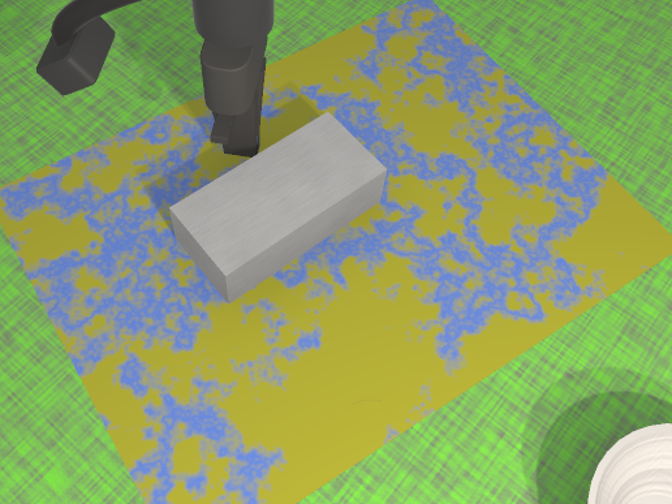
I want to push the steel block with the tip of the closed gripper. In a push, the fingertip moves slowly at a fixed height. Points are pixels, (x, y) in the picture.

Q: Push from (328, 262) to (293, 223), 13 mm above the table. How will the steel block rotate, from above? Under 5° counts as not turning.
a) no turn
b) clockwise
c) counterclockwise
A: a
